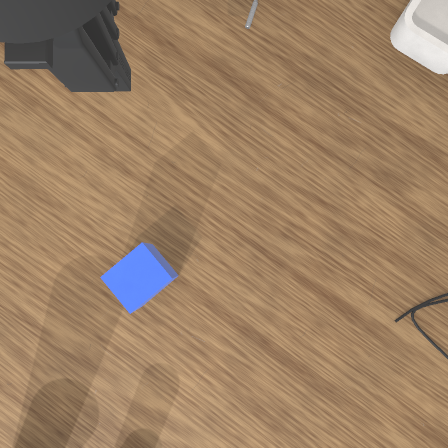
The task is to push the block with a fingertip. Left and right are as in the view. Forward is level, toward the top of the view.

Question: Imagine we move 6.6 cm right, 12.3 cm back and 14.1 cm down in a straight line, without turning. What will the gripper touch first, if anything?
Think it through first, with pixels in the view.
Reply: Path of the gripper's tip: (114, 80) to (217, 263)
Height above the table: 20.5 cm to 6.4 cm
Nothing is in the way.
Answer: Nothing
